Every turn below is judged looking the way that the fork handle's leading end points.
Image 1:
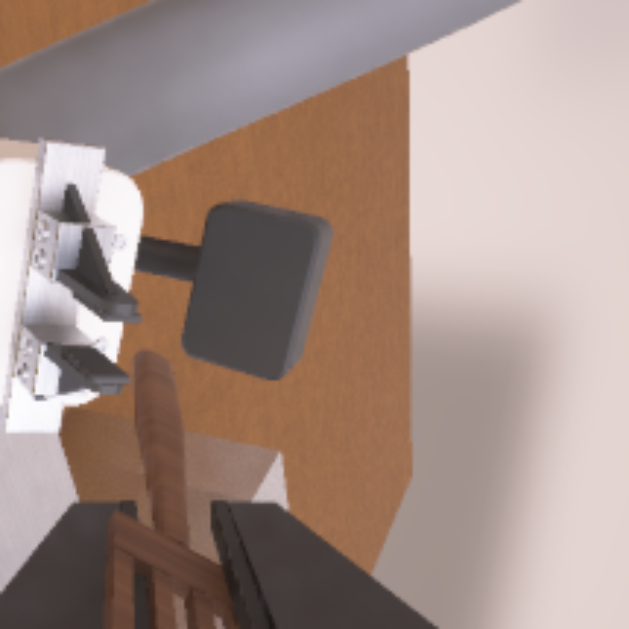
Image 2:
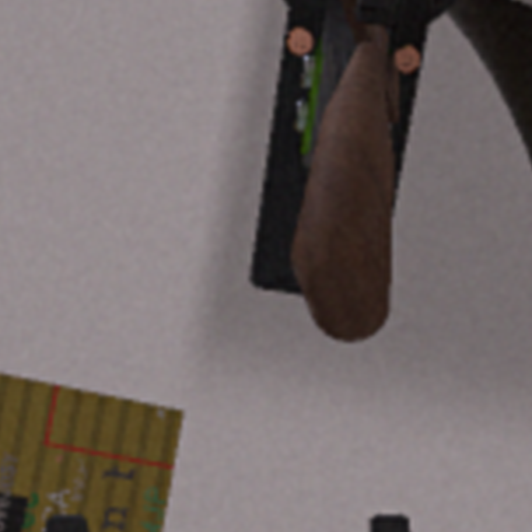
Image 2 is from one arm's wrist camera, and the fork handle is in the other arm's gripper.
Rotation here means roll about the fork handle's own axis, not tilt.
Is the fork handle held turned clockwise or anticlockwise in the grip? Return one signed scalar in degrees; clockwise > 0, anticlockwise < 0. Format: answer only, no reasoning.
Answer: +29
